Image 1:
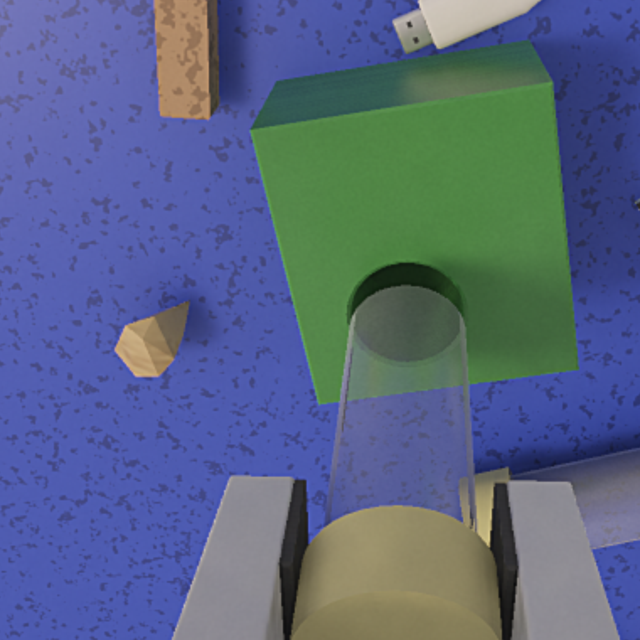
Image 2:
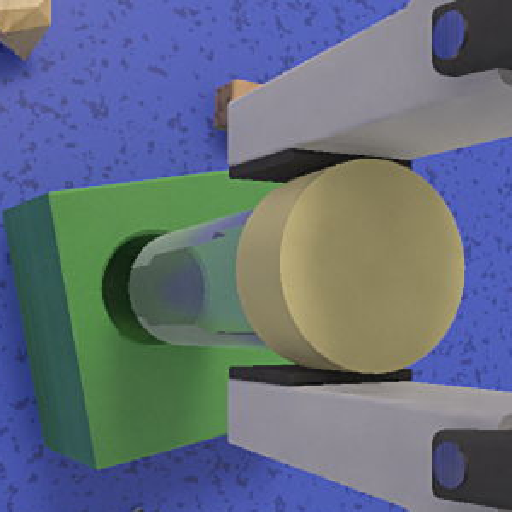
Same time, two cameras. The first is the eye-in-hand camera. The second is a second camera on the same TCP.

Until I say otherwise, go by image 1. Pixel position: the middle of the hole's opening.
(407, 315)

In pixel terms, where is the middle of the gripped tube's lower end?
(407, 332)

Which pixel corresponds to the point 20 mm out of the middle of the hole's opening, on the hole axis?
(406, 365)

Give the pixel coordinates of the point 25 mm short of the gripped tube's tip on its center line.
(404, 412)

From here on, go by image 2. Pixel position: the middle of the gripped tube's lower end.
(182, 288)

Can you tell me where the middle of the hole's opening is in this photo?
(156, 289)

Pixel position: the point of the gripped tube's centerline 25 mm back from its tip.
(228, 283)

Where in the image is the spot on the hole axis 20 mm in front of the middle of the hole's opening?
(196, 287)

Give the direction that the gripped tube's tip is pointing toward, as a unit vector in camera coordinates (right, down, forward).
[-0.38, 0.01, 0.92]

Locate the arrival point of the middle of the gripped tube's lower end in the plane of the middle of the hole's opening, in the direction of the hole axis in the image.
(163, 289)

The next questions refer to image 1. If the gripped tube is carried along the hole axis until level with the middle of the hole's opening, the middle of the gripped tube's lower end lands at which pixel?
(407, 309)

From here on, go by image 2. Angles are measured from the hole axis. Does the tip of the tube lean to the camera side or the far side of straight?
It leans to the far side, by 5°.

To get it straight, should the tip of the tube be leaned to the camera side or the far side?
Lean it 5° to the camera side.

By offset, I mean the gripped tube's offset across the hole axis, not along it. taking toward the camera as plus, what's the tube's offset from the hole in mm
-1.6 mm

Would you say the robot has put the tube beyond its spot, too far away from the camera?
Yes

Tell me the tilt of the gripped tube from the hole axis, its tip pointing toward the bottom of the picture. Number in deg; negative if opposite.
1

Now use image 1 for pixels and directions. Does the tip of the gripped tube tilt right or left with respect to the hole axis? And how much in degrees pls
1° right
